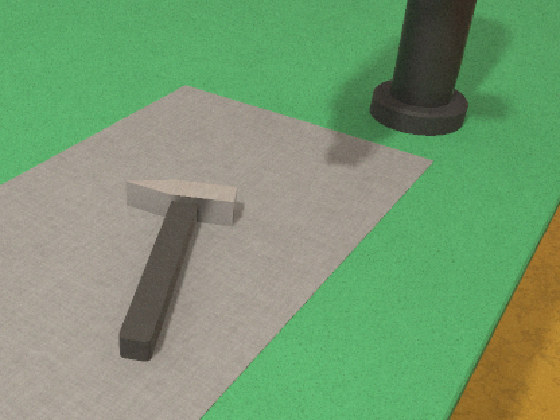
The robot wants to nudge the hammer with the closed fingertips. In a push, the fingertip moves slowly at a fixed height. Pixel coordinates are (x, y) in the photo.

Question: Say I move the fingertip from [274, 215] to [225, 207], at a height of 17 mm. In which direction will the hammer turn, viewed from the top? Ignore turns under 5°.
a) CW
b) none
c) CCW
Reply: b
